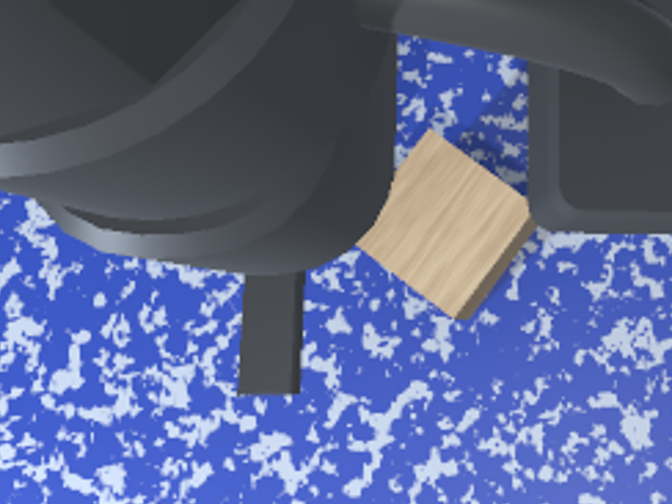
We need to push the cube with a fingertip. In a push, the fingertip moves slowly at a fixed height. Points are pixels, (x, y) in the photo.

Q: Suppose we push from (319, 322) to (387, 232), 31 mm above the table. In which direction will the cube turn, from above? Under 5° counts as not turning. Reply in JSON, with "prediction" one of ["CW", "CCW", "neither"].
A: {"prediction": "CW"}
